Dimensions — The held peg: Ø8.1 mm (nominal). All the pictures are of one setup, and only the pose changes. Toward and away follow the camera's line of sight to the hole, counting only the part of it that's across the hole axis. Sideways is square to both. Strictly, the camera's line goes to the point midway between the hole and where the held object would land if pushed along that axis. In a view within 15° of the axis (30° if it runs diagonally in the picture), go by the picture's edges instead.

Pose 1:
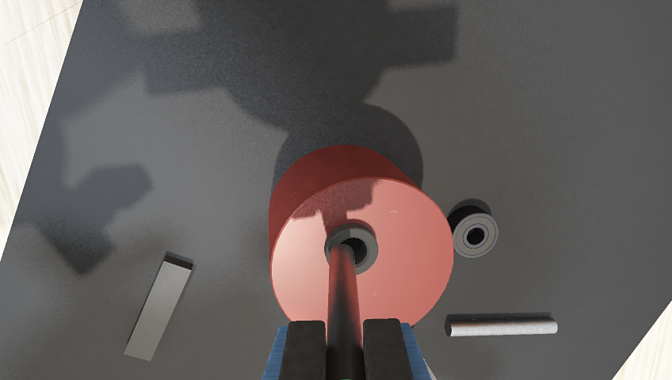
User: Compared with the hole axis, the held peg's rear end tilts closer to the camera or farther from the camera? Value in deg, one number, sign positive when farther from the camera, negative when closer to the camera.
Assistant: -5

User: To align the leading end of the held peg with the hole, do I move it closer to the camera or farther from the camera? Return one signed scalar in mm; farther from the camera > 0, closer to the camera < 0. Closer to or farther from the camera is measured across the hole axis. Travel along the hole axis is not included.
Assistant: +1.9

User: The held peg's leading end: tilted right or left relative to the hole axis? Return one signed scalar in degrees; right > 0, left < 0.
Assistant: +8
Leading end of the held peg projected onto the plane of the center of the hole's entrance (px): (340, 252)

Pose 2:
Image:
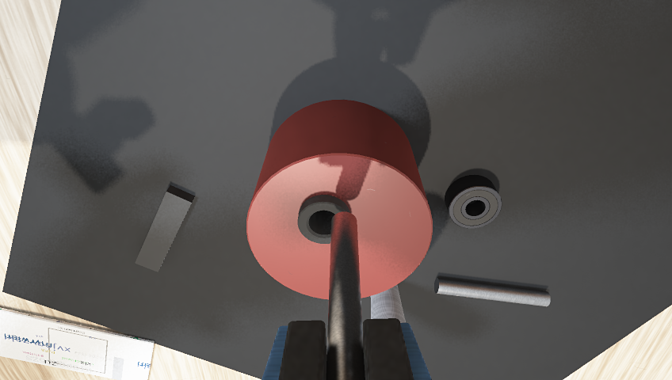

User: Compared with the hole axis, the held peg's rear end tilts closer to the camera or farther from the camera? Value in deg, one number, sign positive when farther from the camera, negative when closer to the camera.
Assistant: 0

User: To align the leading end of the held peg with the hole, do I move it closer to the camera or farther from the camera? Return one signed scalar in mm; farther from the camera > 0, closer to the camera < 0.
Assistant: +6.6

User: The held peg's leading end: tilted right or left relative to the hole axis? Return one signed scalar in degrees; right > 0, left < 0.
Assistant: 0
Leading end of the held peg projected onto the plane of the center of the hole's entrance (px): (344, 209)

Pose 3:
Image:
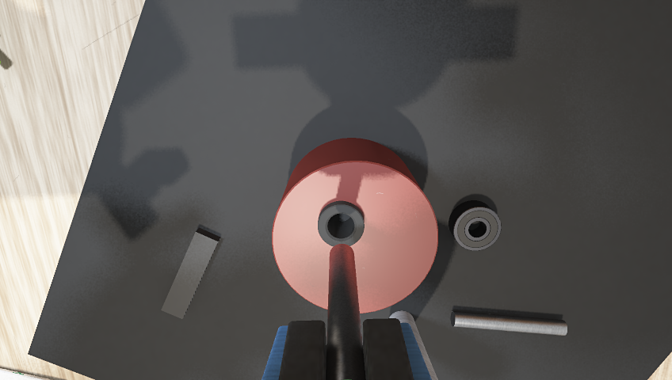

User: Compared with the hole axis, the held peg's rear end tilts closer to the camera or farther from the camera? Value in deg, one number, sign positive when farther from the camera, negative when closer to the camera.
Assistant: 0

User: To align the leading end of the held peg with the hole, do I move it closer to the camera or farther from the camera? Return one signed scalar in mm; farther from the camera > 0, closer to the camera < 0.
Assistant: 0.0

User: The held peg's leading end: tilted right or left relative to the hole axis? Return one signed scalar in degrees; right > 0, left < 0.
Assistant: 0
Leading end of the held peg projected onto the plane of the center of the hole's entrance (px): (341, 226)

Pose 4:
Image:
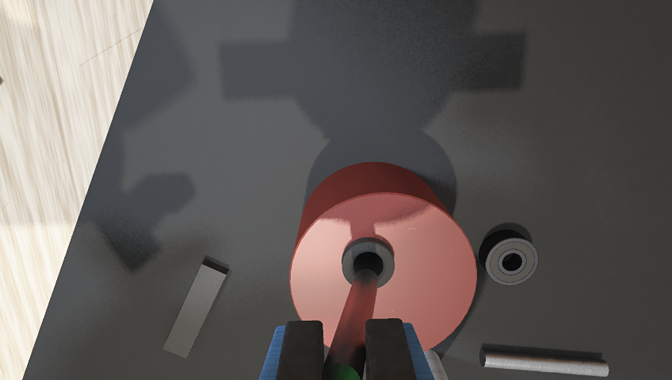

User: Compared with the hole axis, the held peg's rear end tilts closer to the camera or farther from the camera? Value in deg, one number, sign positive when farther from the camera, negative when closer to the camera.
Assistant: -11

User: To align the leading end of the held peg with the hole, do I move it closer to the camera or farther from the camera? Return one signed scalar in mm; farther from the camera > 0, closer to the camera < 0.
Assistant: -2.9

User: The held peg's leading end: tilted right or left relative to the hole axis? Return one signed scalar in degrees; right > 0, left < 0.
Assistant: +7
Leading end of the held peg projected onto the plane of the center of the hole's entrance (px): (365, 275)

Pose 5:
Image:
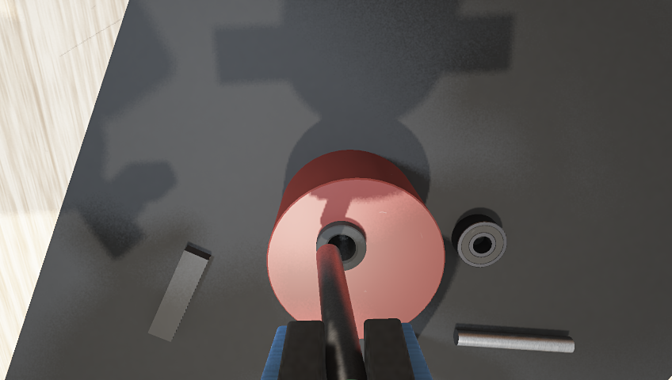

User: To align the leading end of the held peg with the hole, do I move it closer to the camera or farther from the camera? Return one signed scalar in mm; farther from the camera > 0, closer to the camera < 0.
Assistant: +3.3

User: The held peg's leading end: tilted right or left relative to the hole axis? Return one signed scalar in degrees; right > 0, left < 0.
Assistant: -3
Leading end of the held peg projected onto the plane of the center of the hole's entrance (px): (328, 241)

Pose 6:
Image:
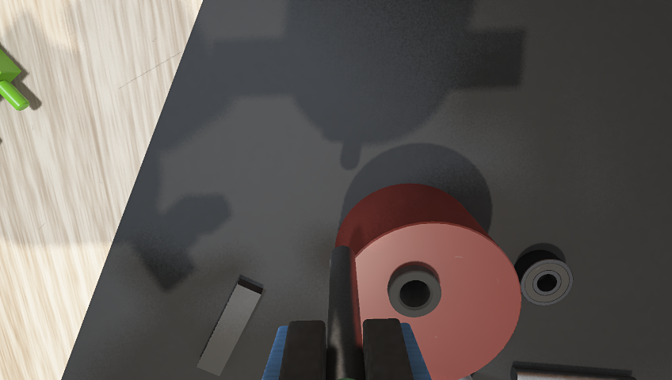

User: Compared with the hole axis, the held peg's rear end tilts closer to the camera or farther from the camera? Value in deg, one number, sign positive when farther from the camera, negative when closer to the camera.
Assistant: 0

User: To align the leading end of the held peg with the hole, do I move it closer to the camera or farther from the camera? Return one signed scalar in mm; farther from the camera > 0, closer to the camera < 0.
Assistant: +19.6

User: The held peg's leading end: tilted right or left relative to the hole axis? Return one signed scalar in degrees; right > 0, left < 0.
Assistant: 0
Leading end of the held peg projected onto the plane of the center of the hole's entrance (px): (342, 255)

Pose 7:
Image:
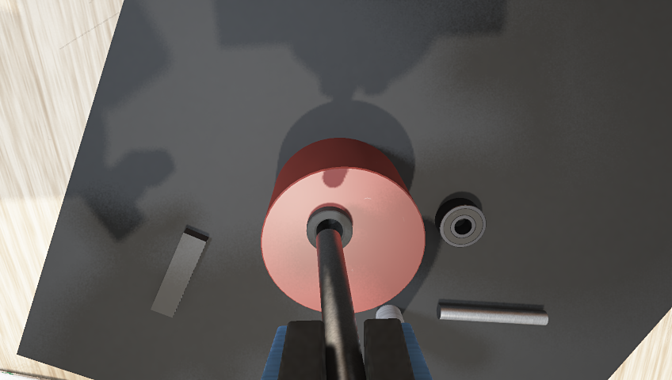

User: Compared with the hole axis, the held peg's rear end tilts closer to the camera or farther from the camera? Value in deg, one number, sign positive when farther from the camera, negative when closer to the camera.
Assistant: +4

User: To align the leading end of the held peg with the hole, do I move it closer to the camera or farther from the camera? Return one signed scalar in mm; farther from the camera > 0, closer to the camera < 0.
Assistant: +9.6

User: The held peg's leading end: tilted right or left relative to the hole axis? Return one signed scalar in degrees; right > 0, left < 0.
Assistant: -3
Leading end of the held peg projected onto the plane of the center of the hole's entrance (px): (327, 209)
